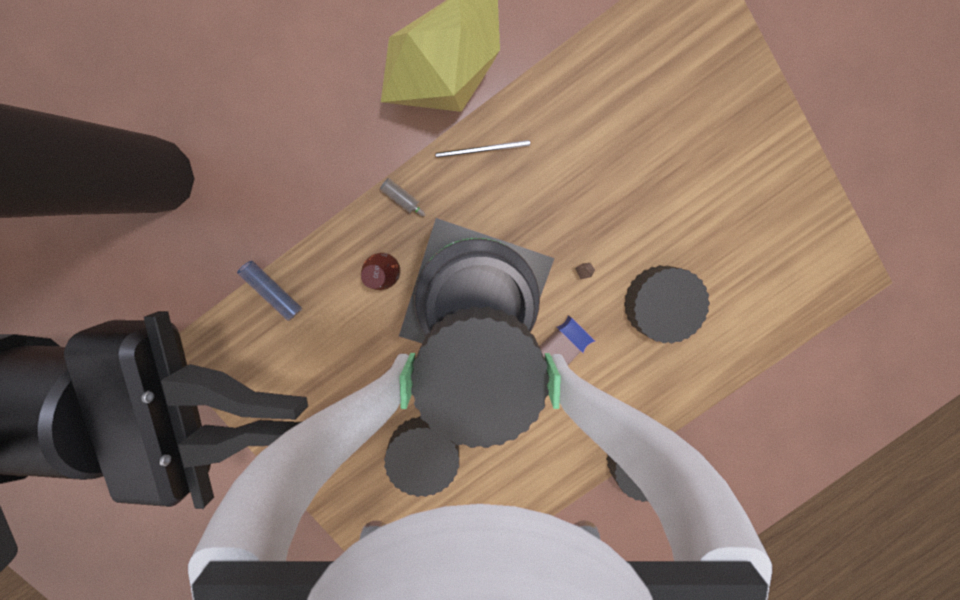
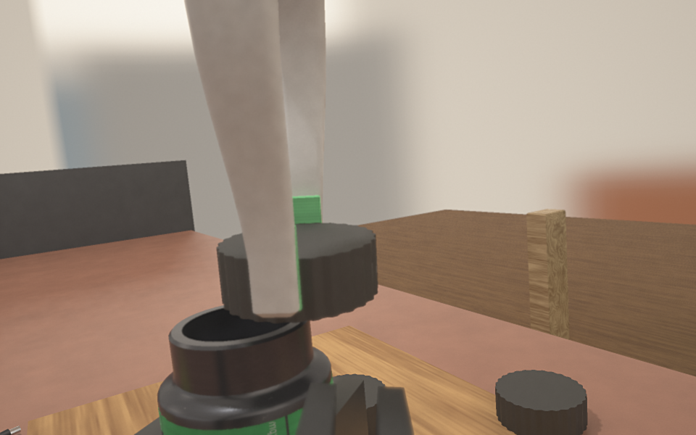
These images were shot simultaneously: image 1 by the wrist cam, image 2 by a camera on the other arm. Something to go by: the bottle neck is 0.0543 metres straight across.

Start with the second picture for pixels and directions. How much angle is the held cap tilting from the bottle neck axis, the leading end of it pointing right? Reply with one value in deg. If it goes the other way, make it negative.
-1
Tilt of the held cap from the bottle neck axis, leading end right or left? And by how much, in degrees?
Left, 1°
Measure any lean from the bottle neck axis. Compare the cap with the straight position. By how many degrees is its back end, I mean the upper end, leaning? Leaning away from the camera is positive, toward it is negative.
-4°
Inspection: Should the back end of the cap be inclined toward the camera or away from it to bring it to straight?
The back end should be inclined 4° away from the camera.
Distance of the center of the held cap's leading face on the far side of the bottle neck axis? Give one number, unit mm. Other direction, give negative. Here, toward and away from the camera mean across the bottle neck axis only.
-7.4
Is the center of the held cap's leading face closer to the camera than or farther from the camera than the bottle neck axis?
Closer
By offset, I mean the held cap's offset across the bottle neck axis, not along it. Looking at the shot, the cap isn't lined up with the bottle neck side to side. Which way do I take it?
Left
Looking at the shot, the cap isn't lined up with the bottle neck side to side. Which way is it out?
Right
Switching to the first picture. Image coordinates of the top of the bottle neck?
(480, 310)
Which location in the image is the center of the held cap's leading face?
(480, 367)
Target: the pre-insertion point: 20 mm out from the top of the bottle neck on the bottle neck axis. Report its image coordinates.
(483, 319)
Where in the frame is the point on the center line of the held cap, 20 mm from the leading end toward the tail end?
(480, 384)
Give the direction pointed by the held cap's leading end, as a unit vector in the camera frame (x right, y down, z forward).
[0.00, -0.21, 0.98]
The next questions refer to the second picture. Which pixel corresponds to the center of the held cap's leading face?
(301, 292)
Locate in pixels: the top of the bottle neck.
(240, 320)
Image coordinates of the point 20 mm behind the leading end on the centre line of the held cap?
(297, 241)
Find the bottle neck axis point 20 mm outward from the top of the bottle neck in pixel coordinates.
(234, 270)
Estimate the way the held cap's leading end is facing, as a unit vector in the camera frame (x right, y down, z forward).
[0.05, 0.98, 0.19]
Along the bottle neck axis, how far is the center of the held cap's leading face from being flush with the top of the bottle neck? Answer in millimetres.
10.0 mm
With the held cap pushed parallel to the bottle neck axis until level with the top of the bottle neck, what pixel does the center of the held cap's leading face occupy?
(303, 317)
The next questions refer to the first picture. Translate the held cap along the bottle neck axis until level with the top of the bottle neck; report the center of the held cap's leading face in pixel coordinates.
(478, 360)
